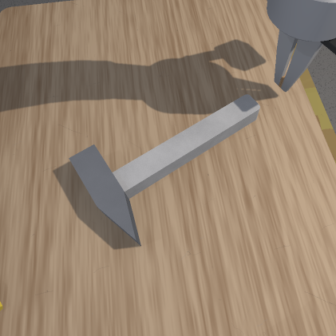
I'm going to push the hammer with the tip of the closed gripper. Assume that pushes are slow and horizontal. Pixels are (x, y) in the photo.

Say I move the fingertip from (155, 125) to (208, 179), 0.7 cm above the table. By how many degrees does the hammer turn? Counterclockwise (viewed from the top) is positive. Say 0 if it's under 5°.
-38
